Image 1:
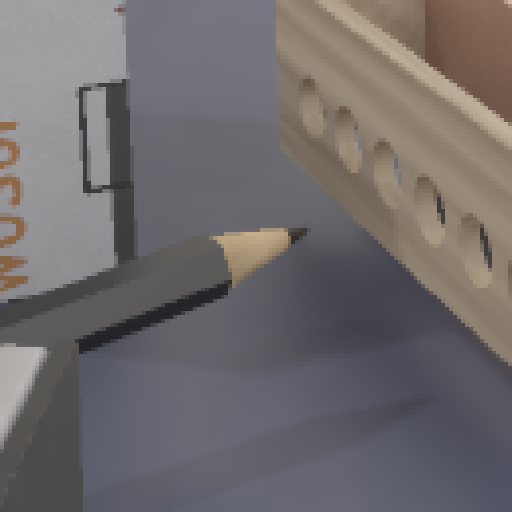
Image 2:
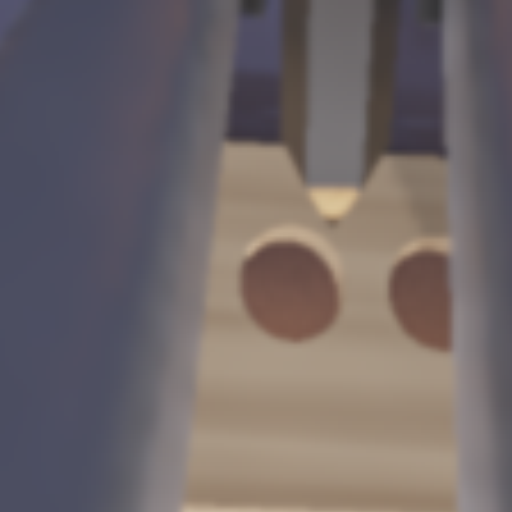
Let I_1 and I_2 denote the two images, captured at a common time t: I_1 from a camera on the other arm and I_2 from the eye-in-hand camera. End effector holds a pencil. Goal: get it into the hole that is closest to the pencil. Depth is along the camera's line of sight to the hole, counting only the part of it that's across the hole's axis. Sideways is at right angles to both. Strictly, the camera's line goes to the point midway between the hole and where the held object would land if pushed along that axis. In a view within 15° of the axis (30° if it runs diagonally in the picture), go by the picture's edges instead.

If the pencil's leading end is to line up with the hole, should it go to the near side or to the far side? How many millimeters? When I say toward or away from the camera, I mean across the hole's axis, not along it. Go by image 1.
0 mm

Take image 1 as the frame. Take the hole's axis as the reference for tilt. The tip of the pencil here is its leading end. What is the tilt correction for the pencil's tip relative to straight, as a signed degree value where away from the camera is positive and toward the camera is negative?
-7.0°

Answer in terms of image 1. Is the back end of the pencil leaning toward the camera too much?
Yes
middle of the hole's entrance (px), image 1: [429, 210]
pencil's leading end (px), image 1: [307, 229]
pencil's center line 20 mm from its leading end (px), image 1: [196, 272]
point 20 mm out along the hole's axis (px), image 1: [315, 234]
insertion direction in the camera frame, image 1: [0.88, -0.14, 0.45]
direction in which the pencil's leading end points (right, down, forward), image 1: [0.79, -0.26, 0.56]
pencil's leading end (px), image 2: [332, 220]
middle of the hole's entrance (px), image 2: [292, 283]
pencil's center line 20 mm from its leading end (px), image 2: [336, 125]
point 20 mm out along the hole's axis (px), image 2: [327, 214]
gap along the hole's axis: 21 mm
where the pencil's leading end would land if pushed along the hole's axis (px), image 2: [294, 293]
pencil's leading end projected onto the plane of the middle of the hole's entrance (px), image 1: [429, 204]
